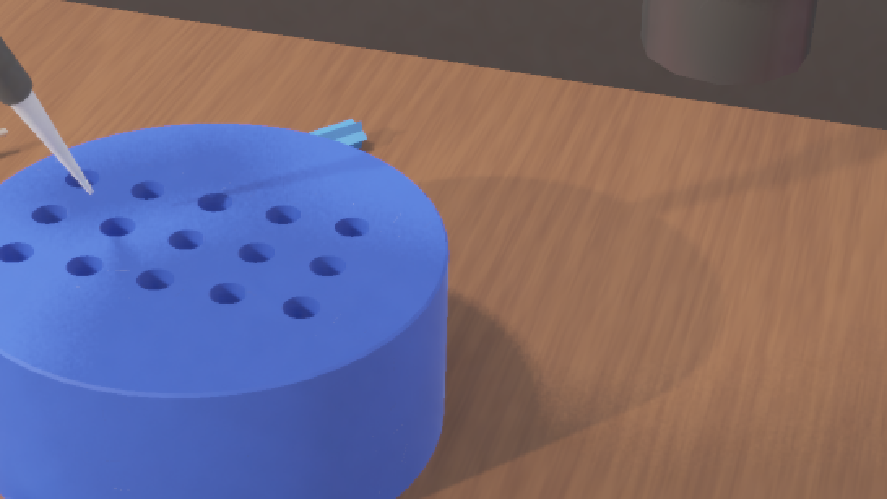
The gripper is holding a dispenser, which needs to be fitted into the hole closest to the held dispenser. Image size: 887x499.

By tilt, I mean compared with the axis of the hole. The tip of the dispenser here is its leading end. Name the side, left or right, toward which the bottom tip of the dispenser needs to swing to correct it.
left

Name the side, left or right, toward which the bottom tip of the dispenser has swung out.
right

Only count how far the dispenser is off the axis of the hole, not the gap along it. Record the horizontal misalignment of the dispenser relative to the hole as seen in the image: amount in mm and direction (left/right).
6.1 mm left

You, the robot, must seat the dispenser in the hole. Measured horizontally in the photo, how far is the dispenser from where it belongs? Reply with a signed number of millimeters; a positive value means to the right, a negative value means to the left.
-6.1 mm

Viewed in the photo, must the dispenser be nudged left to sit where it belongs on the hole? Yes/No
No

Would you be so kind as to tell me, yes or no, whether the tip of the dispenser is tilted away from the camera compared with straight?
Yes

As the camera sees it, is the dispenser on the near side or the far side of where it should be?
the near side
